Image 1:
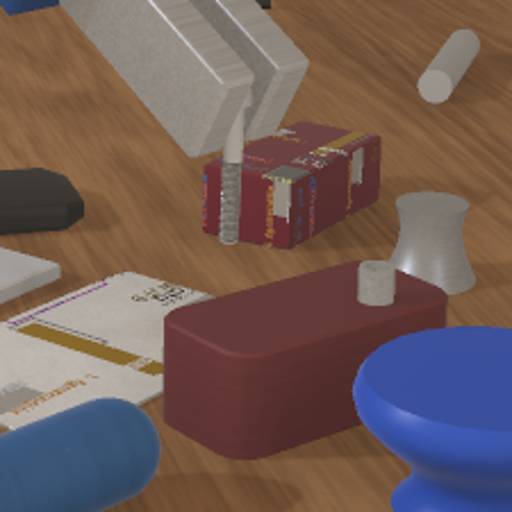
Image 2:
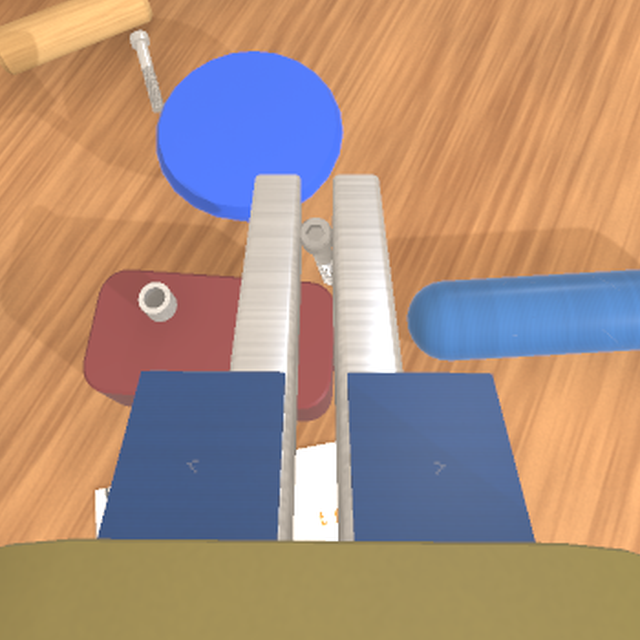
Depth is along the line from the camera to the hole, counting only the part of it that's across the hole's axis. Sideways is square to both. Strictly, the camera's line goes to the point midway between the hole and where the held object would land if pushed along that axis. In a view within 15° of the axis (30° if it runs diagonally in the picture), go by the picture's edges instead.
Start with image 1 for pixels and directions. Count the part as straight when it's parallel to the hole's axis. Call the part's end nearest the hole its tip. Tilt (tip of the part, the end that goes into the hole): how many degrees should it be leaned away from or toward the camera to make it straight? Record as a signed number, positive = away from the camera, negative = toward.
5°

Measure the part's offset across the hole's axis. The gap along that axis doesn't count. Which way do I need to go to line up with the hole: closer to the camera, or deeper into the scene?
Deeper into the scene.

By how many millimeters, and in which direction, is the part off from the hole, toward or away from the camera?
30.8 mm toward the camera

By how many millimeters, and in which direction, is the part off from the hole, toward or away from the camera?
30.8 mm toward the camera

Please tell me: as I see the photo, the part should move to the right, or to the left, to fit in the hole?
To the right

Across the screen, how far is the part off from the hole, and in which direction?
30.8 mm to the left
